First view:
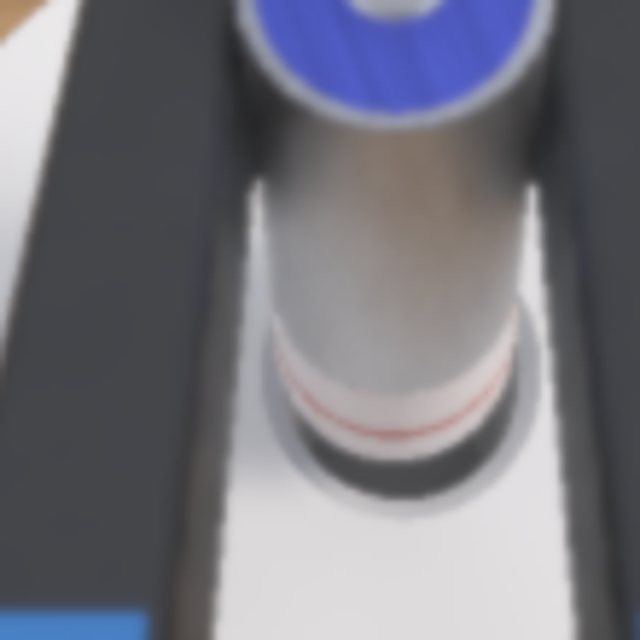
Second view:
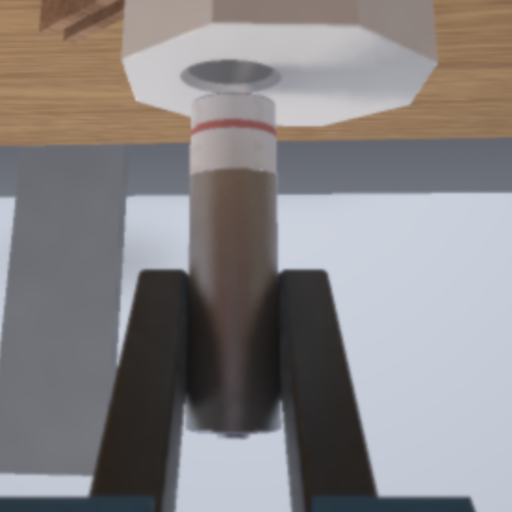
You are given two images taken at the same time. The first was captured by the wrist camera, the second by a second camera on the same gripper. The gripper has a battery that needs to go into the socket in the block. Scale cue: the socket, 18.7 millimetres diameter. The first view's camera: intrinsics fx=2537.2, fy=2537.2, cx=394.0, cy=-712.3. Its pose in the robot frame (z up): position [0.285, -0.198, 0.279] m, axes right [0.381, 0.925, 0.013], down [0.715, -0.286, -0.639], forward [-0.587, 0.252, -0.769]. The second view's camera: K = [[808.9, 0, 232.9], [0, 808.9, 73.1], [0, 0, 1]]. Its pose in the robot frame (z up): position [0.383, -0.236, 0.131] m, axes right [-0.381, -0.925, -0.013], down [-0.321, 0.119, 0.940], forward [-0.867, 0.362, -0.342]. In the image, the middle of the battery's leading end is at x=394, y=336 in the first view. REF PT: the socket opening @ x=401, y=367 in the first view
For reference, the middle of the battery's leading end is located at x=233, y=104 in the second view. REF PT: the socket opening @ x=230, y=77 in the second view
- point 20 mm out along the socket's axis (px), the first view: x=405, y=282
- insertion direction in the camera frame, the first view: [-0.01, 0.64, 0.77]
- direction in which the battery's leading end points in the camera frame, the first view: [0.00, 0.64, 0.77]
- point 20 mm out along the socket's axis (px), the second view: x=229, y=167
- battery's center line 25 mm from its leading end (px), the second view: x=233, y=219
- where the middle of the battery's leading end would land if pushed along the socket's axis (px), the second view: x=233, y=78
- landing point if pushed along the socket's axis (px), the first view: x=393, y=360

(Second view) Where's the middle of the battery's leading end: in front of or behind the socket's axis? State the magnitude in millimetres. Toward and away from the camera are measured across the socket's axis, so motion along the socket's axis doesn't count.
0.6 mm behind
